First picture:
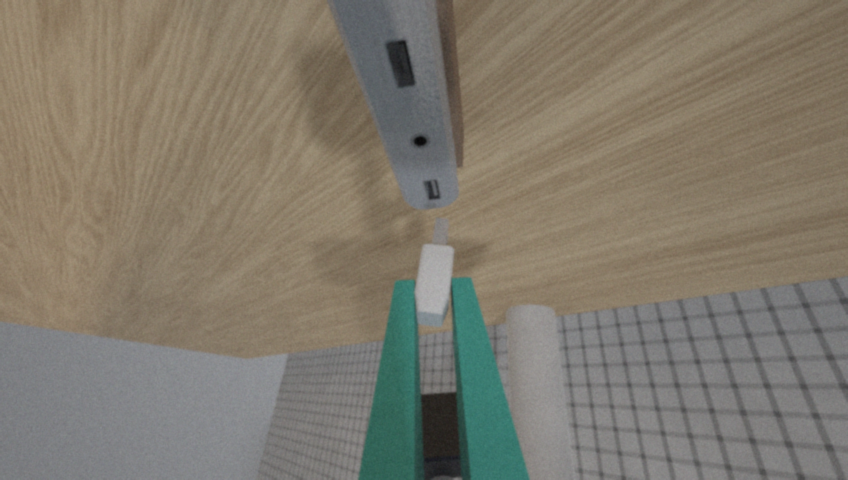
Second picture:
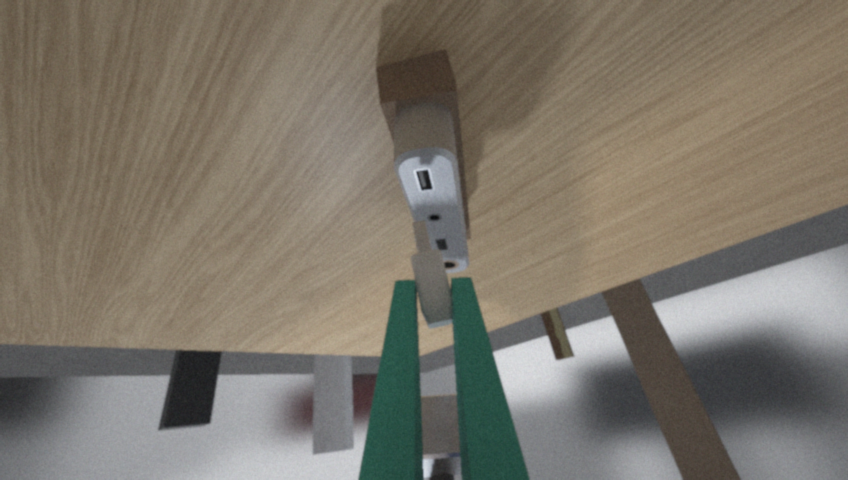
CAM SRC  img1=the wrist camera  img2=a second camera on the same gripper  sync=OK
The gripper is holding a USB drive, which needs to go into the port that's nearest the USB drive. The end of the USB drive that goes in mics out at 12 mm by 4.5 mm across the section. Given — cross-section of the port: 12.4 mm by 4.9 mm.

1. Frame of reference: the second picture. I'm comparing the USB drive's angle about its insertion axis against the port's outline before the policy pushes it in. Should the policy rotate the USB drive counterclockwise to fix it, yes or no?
Yes.
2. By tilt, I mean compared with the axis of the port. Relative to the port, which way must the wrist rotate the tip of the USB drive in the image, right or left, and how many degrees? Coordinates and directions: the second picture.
Right, 10 degrees
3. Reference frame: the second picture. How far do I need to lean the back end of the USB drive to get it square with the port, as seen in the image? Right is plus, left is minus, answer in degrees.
-10°
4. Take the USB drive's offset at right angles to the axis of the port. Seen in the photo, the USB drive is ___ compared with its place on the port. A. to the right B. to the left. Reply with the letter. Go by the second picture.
B
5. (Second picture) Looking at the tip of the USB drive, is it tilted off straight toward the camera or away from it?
Toward
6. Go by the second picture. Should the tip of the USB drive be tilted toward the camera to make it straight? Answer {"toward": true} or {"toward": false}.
{"toward": false}
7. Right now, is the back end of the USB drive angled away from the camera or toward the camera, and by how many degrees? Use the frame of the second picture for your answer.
Away from the camera, 6 degrees
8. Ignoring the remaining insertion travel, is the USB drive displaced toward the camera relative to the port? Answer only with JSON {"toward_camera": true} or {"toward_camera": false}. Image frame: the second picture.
{"toward_camera": false}
